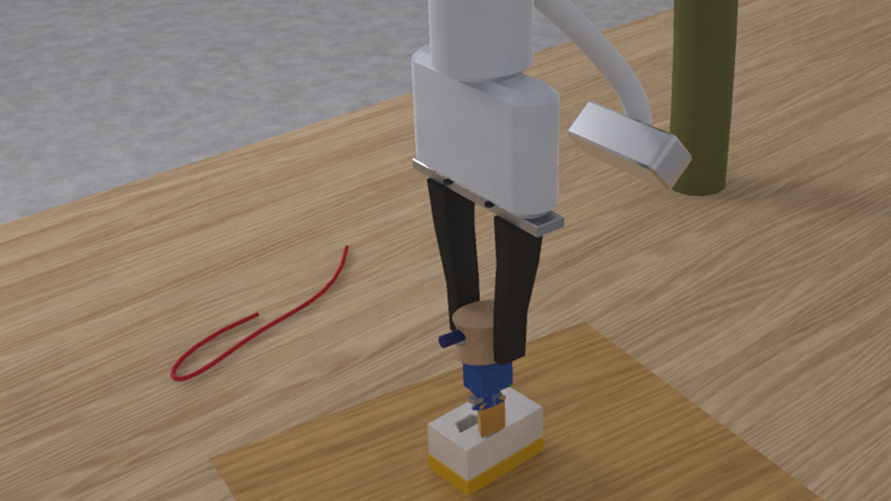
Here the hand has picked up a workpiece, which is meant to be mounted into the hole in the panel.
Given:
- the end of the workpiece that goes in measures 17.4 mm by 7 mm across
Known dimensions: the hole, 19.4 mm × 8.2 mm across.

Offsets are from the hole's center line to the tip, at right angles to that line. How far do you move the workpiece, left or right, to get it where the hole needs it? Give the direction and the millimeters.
11.9 mm left
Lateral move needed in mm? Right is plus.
-11.9 mm
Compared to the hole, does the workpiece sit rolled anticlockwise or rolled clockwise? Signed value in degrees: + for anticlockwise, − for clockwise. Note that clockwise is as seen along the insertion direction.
-5
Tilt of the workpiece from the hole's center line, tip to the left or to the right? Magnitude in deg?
right, 1°
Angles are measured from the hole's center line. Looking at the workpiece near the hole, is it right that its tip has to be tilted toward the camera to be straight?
No
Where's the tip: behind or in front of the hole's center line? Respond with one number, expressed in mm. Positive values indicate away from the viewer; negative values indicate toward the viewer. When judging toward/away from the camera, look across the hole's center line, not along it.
-9.3
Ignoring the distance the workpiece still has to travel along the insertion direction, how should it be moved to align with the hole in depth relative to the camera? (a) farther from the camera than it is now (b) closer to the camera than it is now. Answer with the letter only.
a
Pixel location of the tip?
(489, 430)
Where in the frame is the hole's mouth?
(468, 421)
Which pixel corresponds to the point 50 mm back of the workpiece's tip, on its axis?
(487, 352)
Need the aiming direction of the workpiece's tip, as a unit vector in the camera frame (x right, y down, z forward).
[0.04, 0.91, 0.40]
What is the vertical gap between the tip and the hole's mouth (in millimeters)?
0.6 mm
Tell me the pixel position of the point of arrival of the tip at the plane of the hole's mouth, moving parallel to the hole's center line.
(489, 431)
